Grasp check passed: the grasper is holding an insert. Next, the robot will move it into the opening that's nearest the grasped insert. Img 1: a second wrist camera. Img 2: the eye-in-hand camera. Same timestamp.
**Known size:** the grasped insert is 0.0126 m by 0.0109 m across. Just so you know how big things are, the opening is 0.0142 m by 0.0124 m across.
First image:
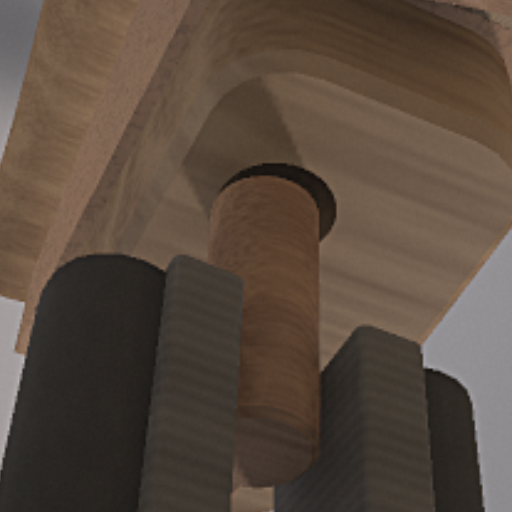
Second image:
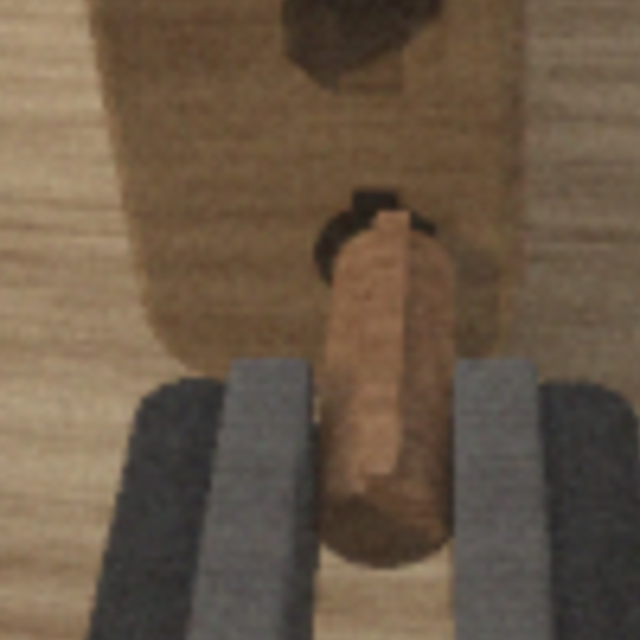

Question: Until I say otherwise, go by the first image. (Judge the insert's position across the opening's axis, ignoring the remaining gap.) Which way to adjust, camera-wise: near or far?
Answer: Far.
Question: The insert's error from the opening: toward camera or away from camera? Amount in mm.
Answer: Toward camera, 1 mm.
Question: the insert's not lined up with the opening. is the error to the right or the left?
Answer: to the left
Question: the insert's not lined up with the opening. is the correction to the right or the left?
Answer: to the right
